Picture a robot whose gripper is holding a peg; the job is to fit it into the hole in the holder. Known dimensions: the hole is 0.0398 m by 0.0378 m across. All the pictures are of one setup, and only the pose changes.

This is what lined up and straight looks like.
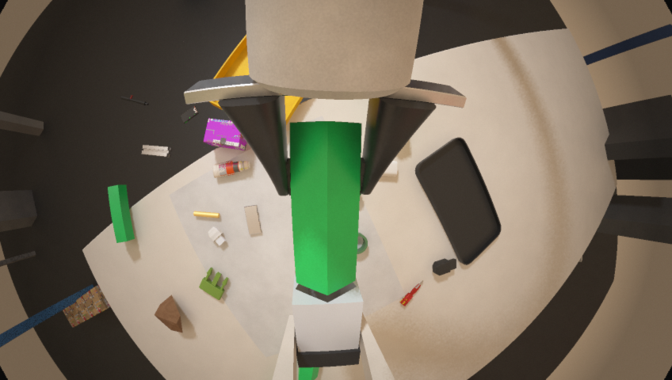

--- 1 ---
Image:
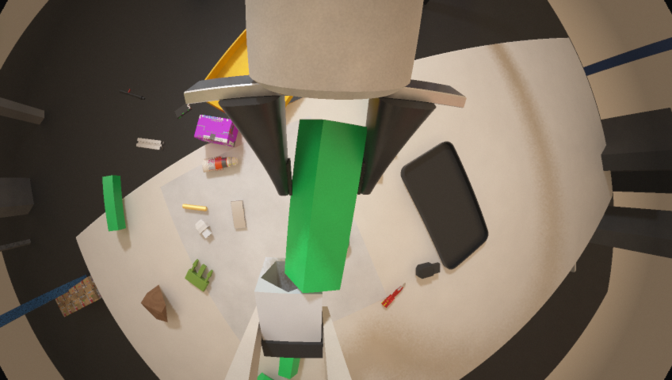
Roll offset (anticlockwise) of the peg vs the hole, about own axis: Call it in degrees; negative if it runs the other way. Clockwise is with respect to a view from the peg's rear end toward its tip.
-22
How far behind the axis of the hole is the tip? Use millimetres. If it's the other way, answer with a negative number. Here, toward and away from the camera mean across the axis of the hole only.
-9.6

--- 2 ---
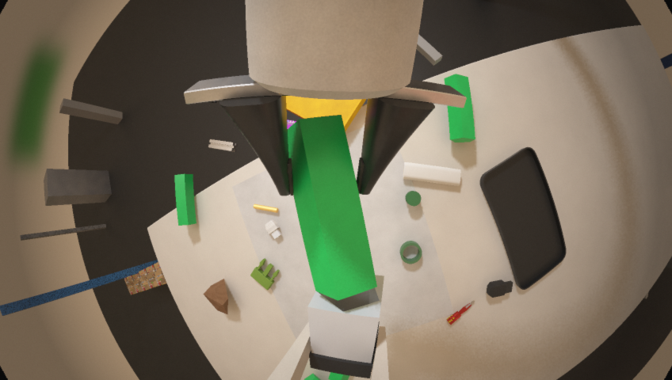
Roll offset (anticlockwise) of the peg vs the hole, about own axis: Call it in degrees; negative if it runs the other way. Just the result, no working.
-4
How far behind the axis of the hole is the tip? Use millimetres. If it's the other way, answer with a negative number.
-8.2

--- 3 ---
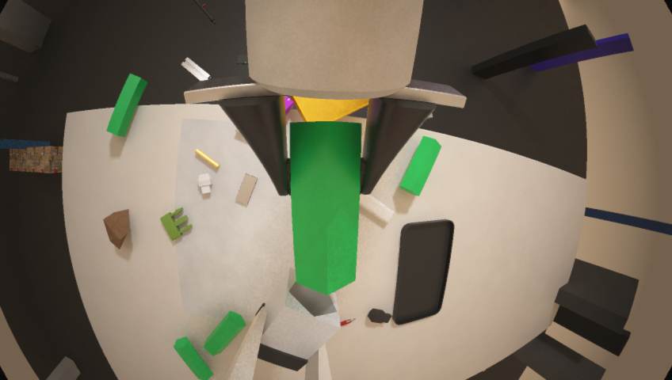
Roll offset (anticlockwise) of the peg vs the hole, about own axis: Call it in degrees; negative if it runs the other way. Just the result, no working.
0
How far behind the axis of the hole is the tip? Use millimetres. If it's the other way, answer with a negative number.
-7.4

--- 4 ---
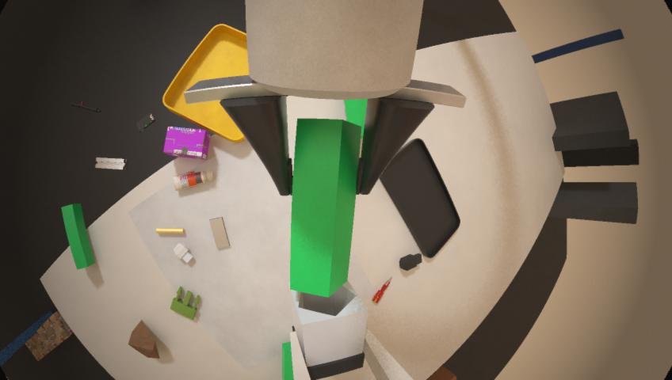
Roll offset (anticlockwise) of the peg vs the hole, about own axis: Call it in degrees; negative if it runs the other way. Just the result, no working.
5
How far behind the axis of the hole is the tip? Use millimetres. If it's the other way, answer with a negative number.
-1.2

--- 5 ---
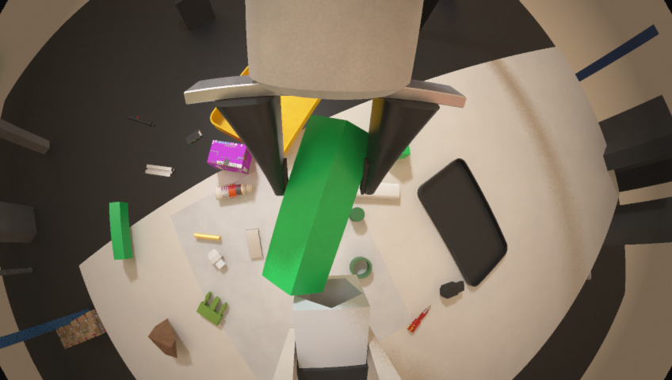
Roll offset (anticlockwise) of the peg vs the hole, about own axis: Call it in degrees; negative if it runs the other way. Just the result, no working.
0
